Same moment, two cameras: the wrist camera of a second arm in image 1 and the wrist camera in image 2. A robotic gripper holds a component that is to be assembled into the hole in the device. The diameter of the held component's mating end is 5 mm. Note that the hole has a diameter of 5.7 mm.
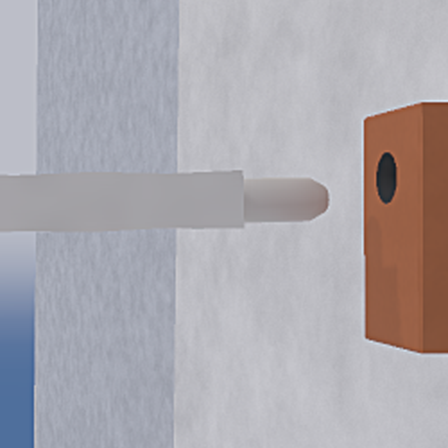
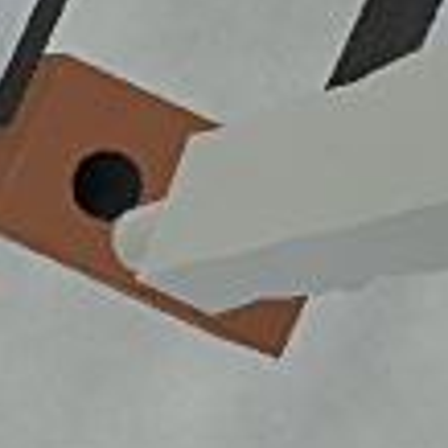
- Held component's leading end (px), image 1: (321, 199)
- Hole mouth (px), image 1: (386, 178)
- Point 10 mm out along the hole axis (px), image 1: (295, 178)
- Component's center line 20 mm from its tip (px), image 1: (154, 202)
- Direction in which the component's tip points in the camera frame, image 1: [0.98, -0.02, 0.20]
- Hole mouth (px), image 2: (107, 185)
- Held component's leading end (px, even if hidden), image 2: (135, 242)
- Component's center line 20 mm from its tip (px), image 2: (245, 212)
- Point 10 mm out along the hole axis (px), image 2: (143, 192)
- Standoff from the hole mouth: 5.9 mm
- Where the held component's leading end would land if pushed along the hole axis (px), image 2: (113, 237)
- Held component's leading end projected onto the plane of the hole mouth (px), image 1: (373, 199)
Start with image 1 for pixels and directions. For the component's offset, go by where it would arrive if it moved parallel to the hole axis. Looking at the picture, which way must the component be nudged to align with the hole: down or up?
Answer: Up
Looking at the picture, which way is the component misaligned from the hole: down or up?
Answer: Down
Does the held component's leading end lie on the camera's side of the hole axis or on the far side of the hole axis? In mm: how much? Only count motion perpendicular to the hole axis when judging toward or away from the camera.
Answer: 3.4 mm to the far side
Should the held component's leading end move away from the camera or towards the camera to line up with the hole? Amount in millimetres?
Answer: 3.4 mm towards
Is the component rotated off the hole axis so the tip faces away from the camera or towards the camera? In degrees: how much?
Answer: 12 deg away
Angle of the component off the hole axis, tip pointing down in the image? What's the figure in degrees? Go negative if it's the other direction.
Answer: -1
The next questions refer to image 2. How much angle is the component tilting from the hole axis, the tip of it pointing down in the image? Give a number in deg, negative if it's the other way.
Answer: 11
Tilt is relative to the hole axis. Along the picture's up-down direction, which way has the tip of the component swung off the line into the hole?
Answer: Downward
